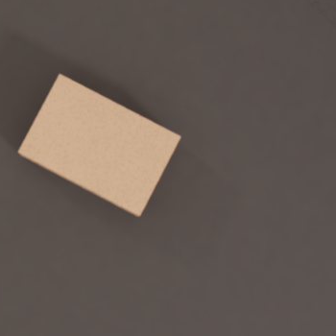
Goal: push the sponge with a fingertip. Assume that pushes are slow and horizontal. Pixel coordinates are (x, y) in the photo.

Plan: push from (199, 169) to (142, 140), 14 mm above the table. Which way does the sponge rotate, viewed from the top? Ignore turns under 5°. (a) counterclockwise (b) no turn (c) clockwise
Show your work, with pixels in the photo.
In the photo, it goes mostly left.
The center of mass is at (99, 146).
The push's line passes above the center of mass.
Pushing left, above the center of mass, turns it counterclockwise.
Answer: a
